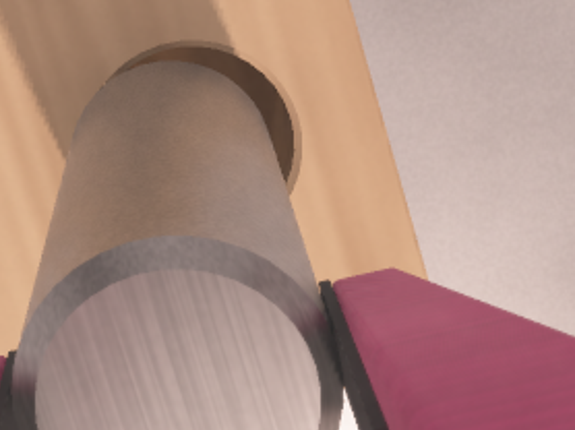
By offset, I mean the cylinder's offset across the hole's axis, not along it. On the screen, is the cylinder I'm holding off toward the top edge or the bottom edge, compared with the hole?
bottom

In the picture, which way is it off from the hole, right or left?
left

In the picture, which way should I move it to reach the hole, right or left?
right
